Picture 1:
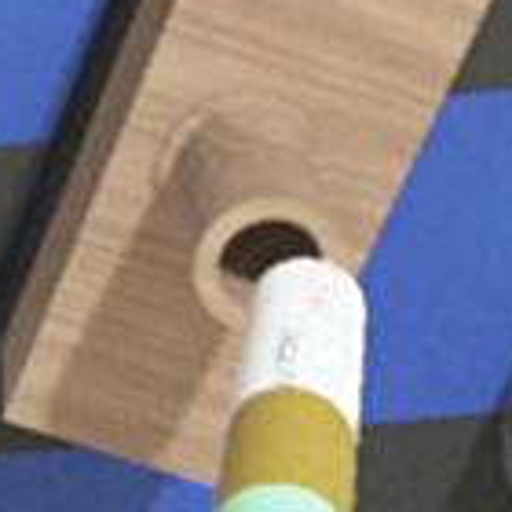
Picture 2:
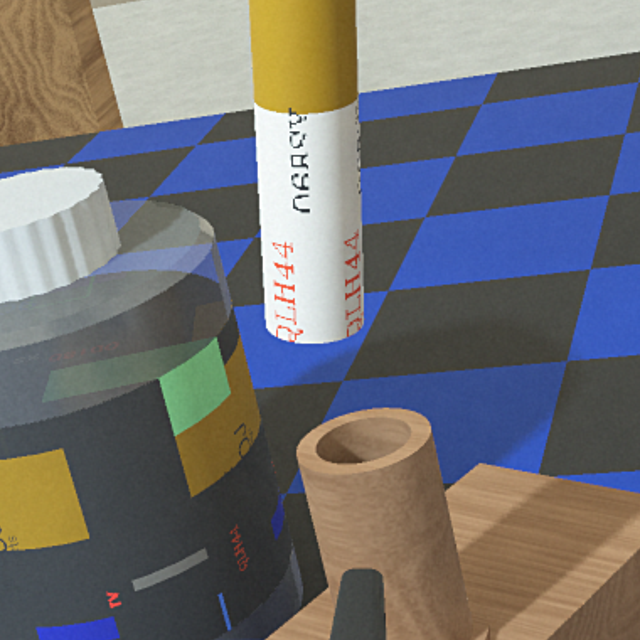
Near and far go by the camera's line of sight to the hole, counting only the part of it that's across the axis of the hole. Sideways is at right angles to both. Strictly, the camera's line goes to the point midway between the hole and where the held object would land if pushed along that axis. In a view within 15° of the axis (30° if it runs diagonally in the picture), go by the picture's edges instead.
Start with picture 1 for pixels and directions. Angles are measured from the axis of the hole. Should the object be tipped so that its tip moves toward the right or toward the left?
Its tip should move toward the left.
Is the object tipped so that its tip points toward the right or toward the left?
Its tip points toward the right.
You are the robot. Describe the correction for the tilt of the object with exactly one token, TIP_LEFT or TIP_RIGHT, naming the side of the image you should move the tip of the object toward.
TIP_LEFT
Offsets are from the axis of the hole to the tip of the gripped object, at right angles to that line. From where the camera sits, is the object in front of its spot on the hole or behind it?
in front
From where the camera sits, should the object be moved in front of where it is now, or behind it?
behind
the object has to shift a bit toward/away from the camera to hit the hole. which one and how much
away, 2.5 mm
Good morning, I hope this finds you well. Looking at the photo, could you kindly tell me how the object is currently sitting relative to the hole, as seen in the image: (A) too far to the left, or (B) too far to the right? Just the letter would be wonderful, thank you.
B
